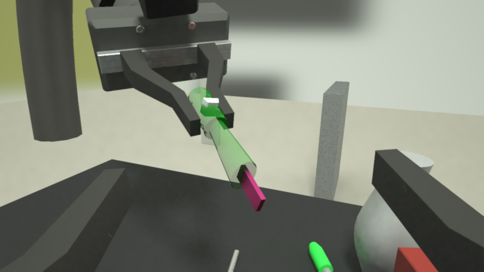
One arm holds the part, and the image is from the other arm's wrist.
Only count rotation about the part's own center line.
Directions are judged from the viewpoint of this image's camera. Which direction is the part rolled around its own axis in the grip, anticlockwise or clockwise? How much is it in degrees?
12° clockwise

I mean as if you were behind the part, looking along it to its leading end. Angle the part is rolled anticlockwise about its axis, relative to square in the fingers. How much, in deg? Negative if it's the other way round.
12
